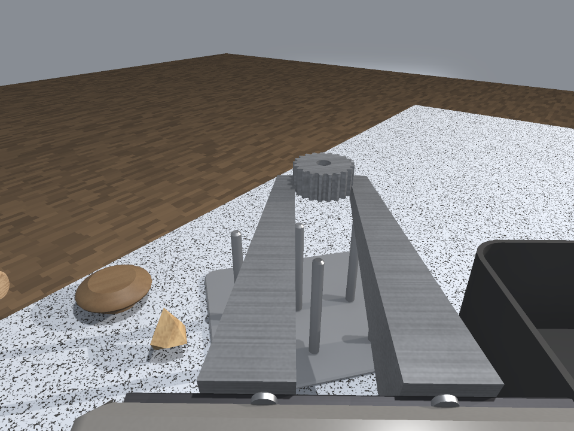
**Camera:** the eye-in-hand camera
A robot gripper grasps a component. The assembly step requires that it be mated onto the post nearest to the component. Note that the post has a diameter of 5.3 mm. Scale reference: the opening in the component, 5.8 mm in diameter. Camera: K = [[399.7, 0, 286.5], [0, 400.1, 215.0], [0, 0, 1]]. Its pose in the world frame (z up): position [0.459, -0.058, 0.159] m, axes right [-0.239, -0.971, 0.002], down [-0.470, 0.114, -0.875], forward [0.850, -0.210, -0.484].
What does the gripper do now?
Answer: It's lined up and straight, so guide it straight on.
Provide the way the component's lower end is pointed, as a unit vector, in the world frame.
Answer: [0.00, 0.00, -1.00]
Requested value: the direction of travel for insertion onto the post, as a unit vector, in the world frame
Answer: [0.00, 0.00, -1.00]
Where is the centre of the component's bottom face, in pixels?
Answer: (322, 188)
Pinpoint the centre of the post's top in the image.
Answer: (318, 259)
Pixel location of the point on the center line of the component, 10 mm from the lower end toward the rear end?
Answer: (323, 164)
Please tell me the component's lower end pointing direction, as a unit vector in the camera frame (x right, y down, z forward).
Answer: [0.00, 0.87, 0.49]
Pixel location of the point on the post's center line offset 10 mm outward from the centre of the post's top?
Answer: (319, 240)
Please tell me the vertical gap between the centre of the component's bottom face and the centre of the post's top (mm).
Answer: 33.8 mm
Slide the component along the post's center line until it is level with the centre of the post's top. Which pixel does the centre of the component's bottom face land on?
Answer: (318, 259)
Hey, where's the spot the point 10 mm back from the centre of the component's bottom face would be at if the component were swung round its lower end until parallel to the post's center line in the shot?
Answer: (323, 164)
